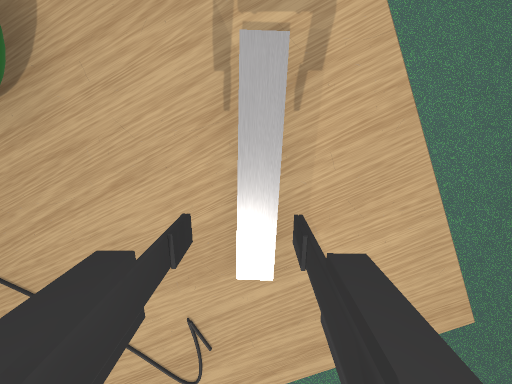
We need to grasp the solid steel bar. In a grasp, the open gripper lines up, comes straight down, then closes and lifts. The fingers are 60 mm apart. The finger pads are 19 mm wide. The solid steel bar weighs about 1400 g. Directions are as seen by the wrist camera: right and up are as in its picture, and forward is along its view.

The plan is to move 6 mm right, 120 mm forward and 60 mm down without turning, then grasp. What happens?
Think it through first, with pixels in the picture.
Open fingertips: (228, 262) and (280, 262)
Their height above the table: 13 mm
Way in: clear.
The fingers overlap it by 3 mm from their tips.
Width at the pads: 44 mm
Once gripped, the pads press on it head-on.
Weight: about 1400 g
Center of mass: (258, 172), 104 mm horizontally from the middle of where it's gripped
That's more twist than the pads can resist.
Answer: It swings in the fingers, since they grip too far from its center of mass.
